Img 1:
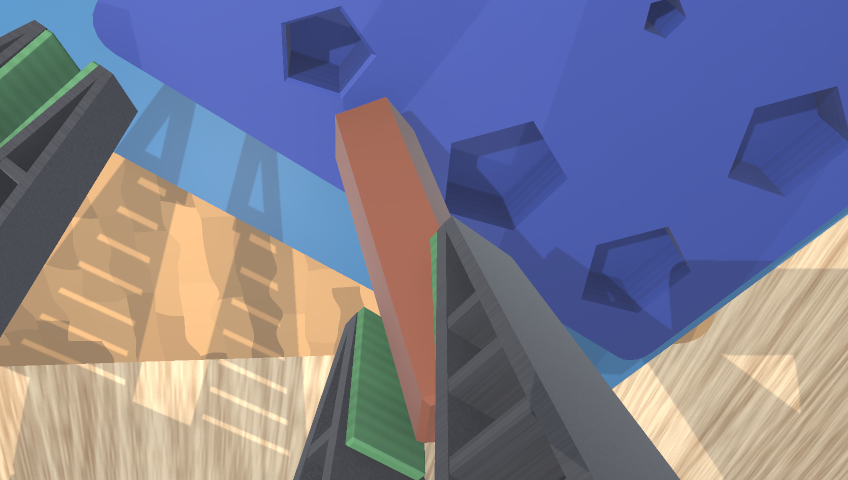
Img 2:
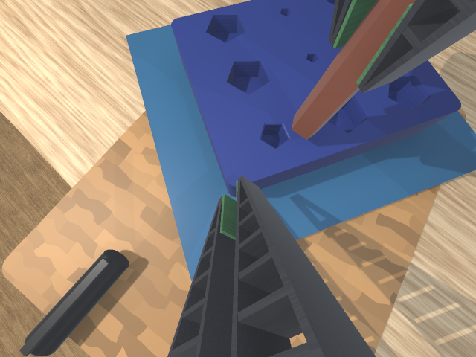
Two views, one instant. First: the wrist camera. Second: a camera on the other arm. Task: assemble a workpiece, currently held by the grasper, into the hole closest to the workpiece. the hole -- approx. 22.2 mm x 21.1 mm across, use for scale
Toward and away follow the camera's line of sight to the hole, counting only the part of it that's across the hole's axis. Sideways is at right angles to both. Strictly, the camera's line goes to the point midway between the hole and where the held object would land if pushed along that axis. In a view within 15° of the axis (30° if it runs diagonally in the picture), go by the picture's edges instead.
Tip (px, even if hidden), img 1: (370, 131)
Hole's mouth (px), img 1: (325, 54)
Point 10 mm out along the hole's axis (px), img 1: (325, 71)
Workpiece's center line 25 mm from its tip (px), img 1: (392, 194)
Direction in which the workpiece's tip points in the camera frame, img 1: [-0.26, -0.68, 0.68]
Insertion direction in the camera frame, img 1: [-0.11, -0.61, 0.78]
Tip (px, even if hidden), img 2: (303, 127)
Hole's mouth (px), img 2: (274, 134)
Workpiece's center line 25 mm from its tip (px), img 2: (323, 104)
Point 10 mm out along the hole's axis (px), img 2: (277, 127)
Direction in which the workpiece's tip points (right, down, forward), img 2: [-0.19, 0.35, 0.92]
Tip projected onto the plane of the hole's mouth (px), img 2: (299, 134)
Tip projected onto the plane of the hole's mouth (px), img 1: (368, 112)

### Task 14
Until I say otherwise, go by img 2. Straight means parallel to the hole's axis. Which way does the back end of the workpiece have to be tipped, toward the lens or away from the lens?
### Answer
Toward the lens

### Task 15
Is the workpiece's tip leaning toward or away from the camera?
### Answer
It's leaning toward the camera.

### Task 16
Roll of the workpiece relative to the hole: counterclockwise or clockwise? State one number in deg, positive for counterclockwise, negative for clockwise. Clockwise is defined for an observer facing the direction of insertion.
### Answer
1

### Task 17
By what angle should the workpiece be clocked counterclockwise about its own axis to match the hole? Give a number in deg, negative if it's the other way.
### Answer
-1

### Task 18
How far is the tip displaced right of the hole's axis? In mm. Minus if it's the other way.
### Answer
17

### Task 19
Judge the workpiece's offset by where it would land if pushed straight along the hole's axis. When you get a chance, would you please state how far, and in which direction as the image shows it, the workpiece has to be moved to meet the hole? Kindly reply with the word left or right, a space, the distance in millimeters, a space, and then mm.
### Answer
left 17 mm

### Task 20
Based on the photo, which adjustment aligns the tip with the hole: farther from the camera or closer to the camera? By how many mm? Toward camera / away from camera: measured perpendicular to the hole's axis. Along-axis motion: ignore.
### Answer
9 mm closer

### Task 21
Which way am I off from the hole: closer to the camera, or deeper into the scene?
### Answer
Deeper into the scene.

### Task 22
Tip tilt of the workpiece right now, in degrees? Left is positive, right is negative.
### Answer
+7°

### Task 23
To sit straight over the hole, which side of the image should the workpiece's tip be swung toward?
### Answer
Right
